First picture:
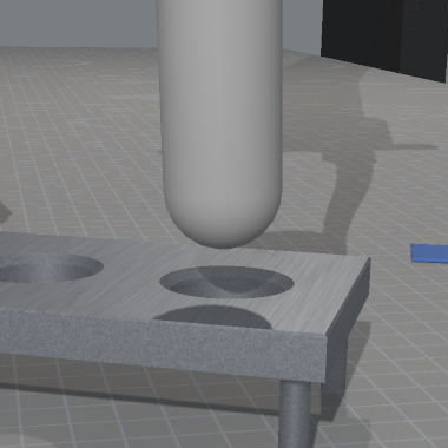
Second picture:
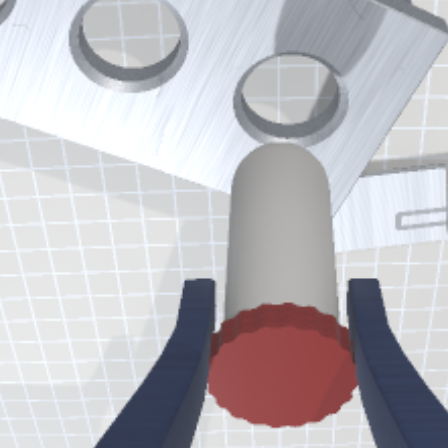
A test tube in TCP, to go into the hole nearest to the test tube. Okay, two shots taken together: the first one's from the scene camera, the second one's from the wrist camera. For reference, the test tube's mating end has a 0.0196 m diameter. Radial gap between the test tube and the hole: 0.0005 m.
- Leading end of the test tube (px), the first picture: (224, 246)
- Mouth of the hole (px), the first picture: (226, 281)
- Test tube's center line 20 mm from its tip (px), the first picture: (221, 123)
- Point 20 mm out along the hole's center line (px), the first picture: (228, 167)
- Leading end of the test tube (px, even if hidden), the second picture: (280, 163)
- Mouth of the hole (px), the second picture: (291, 102)
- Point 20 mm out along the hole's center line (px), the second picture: (296, 156)
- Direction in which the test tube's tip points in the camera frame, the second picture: [-0.01, -0.70, 0.71]
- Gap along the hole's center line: 0.0084 m
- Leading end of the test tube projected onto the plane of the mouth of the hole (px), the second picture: (278, 140)
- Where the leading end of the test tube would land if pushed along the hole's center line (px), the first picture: (223, 295)
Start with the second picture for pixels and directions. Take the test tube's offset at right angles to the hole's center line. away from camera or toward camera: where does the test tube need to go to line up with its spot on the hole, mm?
toward camera, 9.4 mm
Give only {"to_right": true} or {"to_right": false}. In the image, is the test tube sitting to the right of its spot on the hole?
{"to_right": false}
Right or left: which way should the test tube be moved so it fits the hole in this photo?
right
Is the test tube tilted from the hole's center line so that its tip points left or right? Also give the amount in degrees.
2 deg right
